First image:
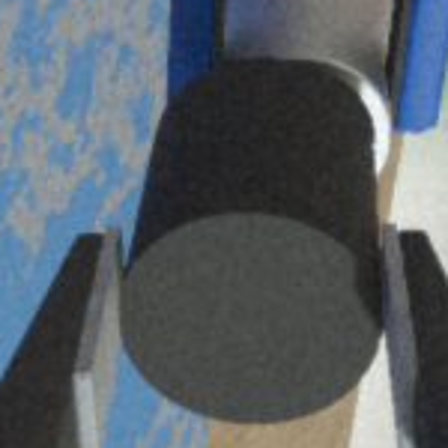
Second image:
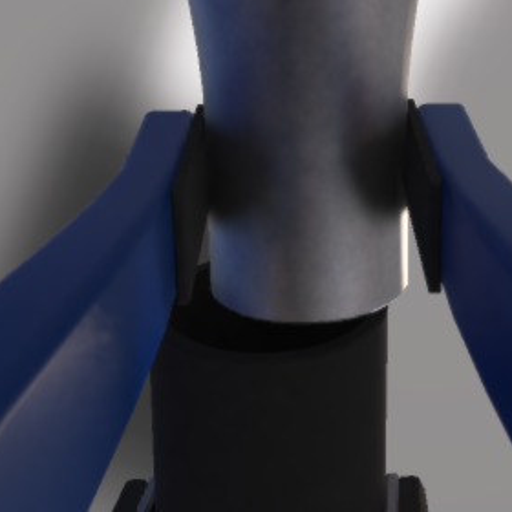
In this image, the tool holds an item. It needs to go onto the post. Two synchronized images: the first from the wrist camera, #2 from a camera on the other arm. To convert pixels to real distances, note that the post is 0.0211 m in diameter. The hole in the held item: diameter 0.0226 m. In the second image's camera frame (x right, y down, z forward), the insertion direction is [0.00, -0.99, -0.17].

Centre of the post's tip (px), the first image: (303, 137)
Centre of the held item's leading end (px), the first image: (264, 154)
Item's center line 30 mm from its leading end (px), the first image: (250, 313)
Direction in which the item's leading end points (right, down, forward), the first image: [0.04, -0.49, 0.87]
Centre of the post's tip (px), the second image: (309, 283)
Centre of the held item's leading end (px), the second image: (269, 300)
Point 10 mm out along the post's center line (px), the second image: (311, 369)
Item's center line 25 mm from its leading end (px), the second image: (271, 500)
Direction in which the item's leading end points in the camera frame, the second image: [0.02, -0.97, -0.22]
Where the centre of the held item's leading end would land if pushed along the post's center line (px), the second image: (269, 279)
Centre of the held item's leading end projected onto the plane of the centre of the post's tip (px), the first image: (264, 144)
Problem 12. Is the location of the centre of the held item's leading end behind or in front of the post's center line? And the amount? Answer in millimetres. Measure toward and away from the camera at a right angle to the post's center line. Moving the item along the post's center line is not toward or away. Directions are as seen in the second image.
Behind, 1.5 mm
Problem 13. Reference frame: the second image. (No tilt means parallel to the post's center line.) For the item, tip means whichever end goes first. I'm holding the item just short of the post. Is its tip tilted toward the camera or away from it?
Toward the camera.
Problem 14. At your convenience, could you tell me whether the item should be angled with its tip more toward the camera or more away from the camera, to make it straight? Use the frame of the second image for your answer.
Away
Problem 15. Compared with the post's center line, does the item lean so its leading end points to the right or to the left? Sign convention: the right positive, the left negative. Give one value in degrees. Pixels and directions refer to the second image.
1
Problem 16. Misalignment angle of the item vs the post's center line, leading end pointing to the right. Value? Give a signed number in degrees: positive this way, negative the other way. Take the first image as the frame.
1
